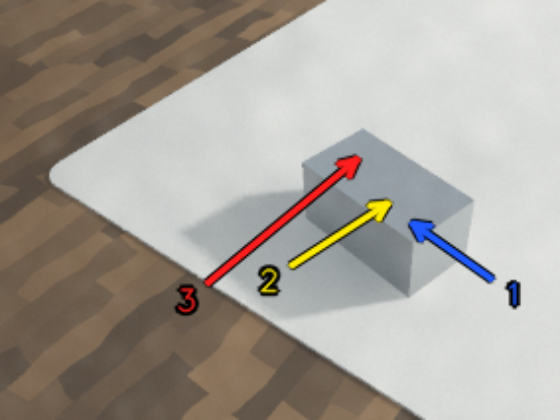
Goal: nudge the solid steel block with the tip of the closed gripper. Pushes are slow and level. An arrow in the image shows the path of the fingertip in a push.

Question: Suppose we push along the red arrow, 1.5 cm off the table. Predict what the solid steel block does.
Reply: It slides, and turns clockwise by about 50° (seen from above).

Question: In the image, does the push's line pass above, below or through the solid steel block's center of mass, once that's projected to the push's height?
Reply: Above it

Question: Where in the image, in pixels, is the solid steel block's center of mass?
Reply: (384, 209)

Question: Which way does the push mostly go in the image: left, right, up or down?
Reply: right

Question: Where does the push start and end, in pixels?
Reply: From (207, 282) to (356, 159)
